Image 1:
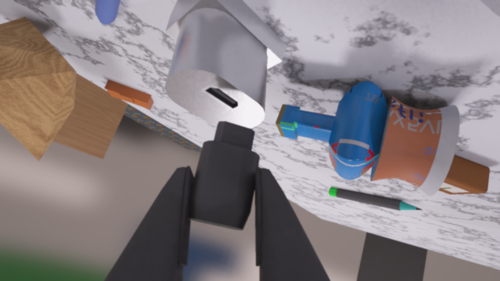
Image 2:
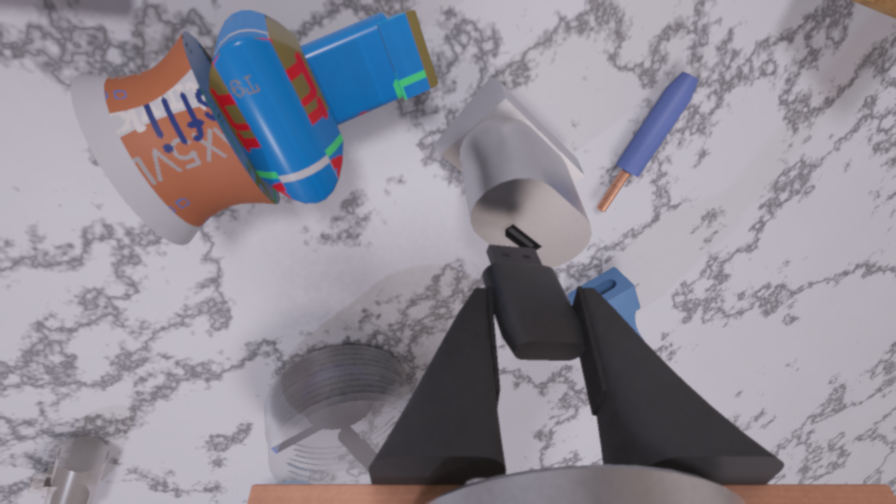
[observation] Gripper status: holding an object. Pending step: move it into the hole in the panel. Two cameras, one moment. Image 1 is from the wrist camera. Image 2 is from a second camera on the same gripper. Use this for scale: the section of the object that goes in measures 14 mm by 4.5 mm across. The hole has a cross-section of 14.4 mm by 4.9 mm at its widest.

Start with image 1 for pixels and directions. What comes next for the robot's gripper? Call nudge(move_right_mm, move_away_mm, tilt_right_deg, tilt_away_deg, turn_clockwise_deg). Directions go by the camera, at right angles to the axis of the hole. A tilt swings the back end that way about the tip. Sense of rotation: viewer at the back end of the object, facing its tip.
nudge(-6.1, -4.2, 5, -5, 30)
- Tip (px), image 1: (236, 126)
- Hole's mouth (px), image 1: (223, 97)
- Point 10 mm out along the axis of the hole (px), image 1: (220, 120)
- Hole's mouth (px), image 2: (521, 239)
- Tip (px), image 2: (509, 251)
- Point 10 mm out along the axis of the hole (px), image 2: (528, 264)
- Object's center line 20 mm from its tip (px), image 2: (530, 303)
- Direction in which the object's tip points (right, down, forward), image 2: [-0.17, -0.65, 0.74]
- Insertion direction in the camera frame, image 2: [-0.08, -0.72, 0.69]
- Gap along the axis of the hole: 9.1 mm
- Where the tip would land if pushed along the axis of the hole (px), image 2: (504, 229)
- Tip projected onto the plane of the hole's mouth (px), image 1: (239, 106)
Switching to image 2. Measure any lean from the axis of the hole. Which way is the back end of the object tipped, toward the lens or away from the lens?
Toward the lens
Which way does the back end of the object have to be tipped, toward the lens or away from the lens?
Away from the lens
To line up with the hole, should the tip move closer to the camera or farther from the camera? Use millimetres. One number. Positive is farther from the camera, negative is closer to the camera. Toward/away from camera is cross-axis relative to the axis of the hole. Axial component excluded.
+6.0
